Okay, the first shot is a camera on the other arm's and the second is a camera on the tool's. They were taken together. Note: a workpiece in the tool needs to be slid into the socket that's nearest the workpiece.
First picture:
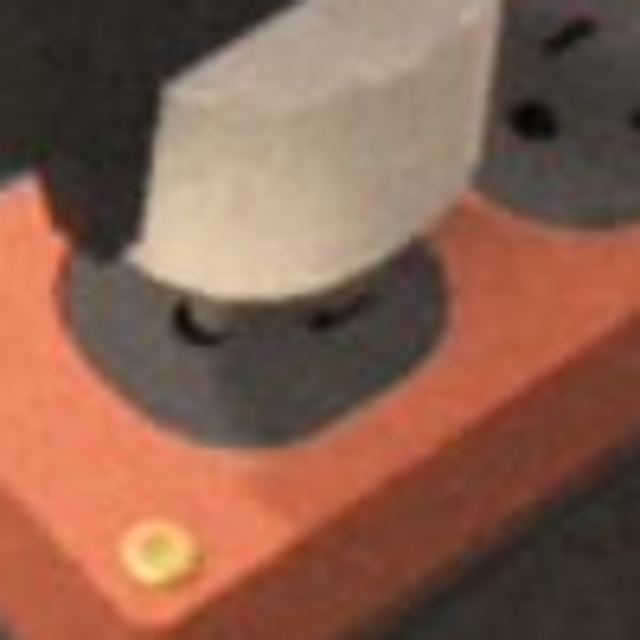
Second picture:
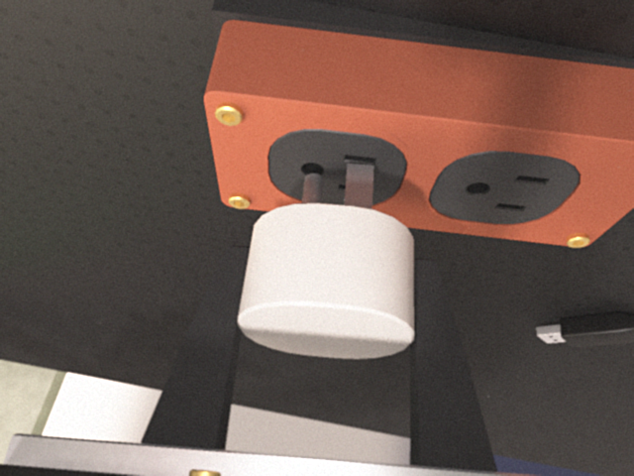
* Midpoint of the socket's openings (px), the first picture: (252,291)
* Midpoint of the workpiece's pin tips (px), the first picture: (265,283)
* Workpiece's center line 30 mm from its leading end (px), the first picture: (281,46)
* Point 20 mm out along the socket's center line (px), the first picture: (268,145)
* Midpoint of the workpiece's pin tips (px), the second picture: (337,179)
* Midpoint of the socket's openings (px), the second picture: (335,172)
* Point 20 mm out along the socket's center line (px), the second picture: (329,243)
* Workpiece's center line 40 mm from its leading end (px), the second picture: (325,331)
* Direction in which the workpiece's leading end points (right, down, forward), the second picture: [0.09, -0.86, 0.50]
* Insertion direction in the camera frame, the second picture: [0.09, -0.88, 0.47]
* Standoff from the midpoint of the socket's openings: 1 mm
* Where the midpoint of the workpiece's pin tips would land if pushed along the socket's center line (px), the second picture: (338,174)
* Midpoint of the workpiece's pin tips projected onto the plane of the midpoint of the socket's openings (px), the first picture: (264,293)

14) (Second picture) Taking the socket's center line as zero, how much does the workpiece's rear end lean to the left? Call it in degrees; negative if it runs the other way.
0

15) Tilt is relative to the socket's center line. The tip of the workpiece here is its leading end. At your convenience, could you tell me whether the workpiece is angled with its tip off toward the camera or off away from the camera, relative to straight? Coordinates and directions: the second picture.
Away

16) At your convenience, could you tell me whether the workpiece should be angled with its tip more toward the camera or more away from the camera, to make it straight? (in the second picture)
Toward

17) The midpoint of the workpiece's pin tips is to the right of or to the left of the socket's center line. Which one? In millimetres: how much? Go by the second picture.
Right, 1 mm

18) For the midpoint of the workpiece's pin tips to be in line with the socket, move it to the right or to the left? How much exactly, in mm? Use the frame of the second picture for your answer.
Left, 1 mm
